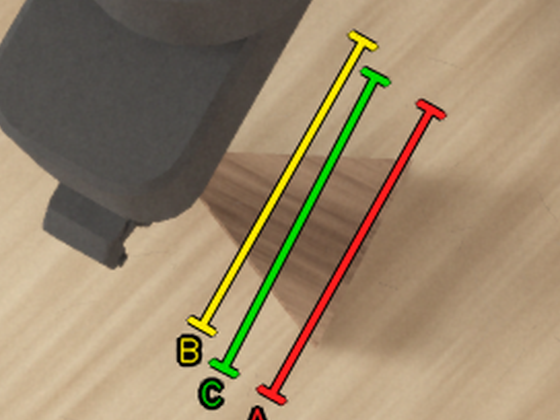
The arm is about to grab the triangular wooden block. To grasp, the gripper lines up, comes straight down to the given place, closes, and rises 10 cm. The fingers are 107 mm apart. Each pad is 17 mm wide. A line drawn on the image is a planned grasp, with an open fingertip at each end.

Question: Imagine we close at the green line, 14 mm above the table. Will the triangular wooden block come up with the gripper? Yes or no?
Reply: Yes
